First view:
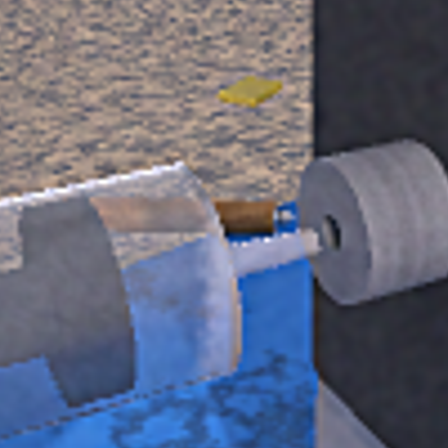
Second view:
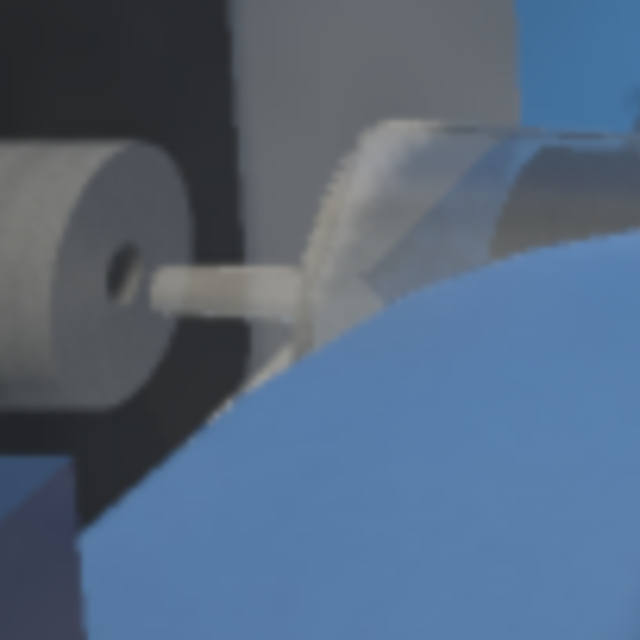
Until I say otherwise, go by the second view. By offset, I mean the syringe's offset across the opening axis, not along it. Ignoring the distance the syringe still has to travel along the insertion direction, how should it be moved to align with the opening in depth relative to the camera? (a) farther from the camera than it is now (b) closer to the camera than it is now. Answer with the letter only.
b
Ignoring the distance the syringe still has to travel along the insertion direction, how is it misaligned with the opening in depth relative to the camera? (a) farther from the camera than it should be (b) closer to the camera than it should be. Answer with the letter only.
a
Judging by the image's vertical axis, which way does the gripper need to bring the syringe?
Up
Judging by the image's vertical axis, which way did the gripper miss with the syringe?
Down
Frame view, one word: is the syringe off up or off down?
down
